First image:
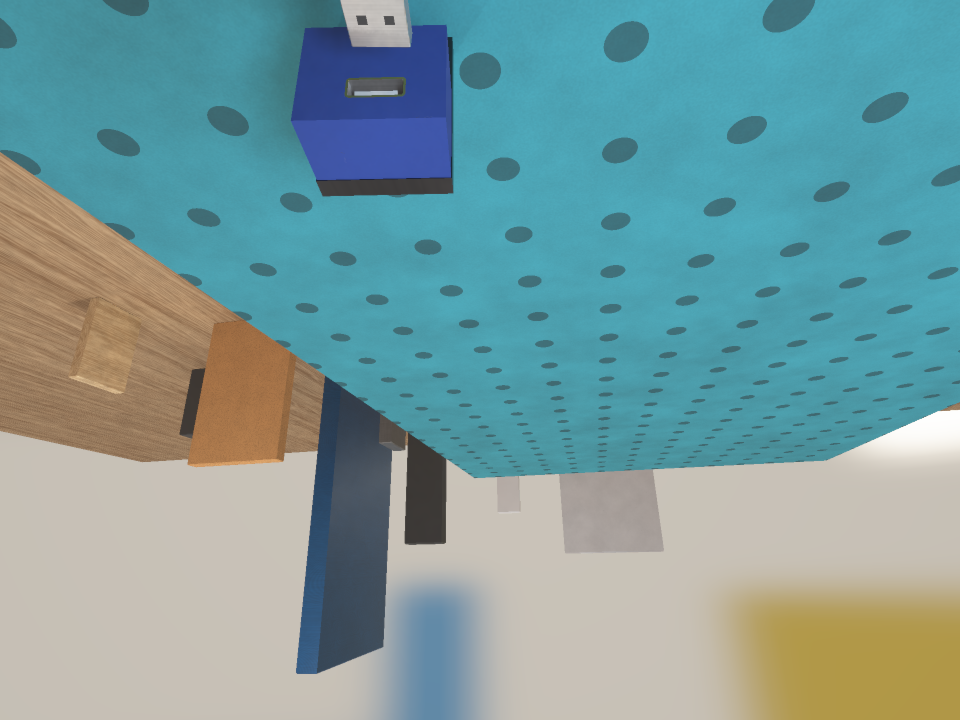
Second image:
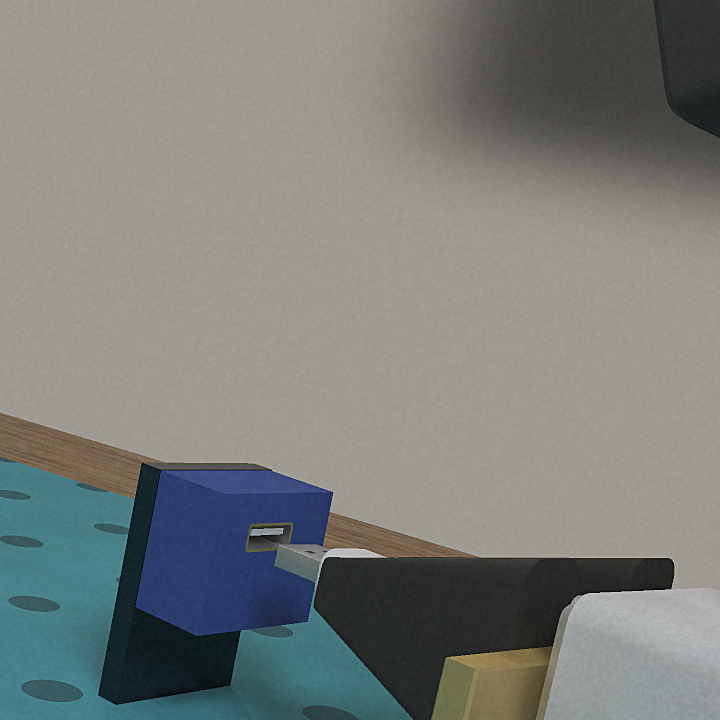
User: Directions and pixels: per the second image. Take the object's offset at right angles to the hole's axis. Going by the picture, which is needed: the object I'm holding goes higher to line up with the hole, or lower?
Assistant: higher
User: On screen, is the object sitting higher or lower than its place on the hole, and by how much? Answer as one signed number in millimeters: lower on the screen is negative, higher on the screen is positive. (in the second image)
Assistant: -1.5 mm
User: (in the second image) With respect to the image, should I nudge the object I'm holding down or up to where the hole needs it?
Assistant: up
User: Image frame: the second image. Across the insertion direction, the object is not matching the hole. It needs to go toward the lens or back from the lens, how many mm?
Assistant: Back from the lens, 3.2 mm.
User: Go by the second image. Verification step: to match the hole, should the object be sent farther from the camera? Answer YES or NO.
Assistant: YES
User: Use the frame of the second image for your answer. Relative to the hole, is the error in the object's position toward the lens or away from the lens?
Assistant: Toward the lens
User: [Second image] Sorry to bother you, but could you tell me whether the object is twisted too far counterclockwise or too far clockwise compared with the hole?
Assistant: Clockwise
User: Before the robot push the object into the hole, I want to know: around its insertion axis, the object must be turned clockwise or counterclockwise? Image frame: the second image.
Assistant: Counterclockwise
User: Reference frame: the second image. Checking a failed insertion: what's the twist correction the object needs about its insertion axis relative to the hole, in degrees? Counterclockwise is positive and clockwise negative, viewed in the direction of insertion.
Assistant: 2.6°
